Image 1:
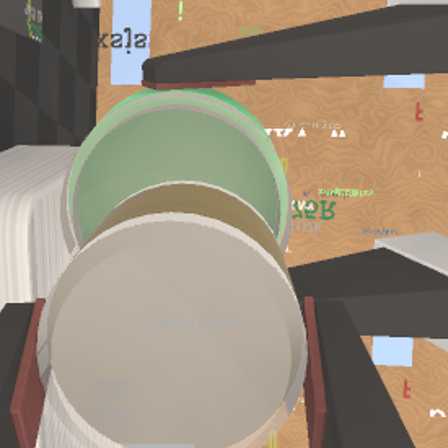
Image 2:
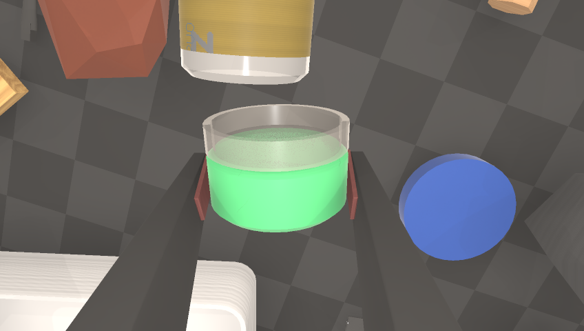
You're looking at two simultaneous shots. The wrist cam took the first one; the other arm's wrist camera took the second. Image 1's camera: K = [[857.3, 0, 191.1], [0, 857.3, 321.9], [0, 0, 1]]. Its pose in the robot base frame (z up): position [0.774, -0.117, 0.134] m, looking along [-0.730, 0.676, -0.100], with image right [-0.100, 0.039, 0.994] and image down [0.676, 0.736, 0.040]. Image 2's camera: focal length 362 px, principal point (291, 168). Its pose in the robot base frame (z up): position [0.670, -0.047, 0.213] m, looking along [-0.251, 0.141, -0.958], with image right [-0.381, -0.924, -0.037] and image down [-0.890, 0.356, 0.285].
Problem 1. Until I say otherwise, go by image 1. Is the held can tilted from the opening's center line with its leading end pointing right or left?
Right
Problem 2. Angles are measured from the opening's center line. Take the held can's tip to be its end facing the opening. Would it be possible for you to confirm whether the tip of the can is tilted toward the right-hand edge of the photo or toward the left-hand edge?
It is tilted toward the right-hand edge.
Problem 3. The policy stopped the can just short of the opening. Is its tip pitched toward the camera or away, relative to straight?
Its tip is pitched away from the camera.
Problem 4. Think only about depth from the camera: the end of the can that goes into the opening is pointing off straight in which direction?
Away from the camera
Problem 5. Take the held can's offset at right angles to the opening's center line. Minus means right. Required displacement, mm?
2.4 mm
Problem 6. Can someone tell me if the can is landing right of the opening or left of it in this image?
It's landing right of it.
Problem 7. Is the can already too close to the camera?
No
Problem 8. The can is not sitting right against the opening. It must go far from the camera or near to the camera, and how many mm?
Near to the camera, by 6.9 mm.
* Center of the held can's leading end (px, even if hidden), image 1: (185, 278)
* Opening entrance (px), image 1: (176, 215)
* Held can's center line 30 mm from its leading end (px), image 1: (174, 336)
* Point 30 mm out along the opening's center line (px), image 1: (169, 270)
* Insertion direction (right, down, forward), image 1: [0.01, -0.36, 0.93]
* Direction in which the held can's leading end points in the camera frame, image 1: [0.03, -0.28, 0.96]
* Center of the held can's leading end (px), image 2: (246, 76)
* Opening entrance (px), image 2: (276, 119)
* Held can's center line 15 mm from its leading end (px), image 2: (247, 10)
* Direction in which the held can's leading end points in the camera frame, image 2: [-0.06, 0.93, 0.36]
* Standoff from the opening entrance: 11.5 mm
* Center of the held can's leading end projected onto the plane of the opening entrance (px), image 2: (248, 121)
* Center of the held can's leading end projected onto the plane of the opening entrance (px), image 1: (186, 257)
